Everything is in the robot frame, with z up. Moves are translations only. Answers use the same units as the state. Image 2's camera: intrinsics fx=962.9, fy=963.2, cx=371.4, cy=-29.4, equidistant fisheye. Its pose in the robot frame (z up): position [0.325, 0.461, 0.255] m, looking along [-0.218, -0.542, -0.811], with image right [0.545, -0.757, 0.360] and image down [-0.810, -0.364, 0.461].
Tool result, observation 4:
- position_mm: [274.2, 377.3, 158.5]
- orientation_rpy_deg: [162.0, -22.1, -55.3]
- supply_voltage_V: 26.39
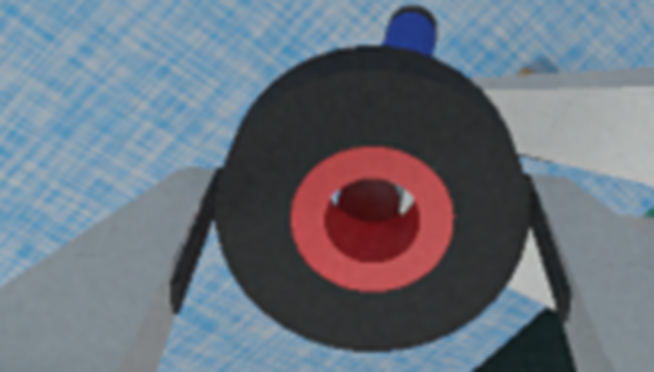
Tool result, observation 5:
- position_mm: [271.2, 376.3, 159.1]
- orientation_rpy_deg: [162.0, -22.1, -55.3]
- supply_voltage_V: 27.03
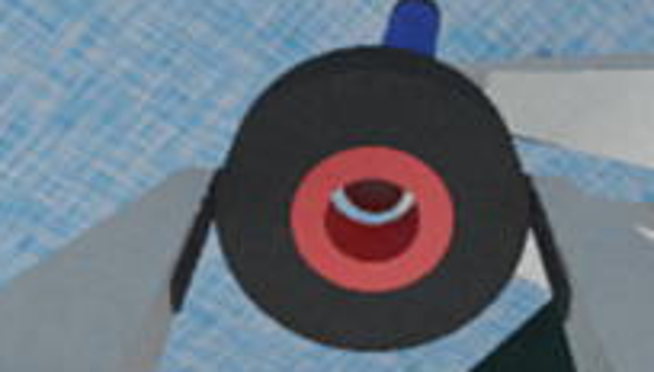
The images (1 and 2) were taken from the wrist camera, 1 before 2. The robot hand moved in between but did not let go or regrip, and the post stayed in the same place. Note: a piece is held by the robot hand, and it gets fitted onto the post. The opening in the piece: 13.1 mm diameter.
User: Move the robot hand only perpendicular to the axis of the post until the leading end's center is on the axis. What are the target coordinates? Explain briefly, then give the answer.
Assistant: Now at [271.2, 376.3, 159.1]
Move by [-1.3, -0.6, 0.4]
x: 271.2 - 1.3 = 269.9
y: 376.3 - 0.6 = 375.7
z: 159.1 + 0.4 = 159.5
=> [269.9, 375.7, 159.5]
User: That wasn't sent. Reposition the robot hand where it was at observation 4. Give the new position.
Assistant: [274.2, 377.3, 158.5]
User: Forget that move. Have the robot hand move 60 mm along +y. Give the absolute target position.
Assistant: [271.2, 436.3, 159.1]
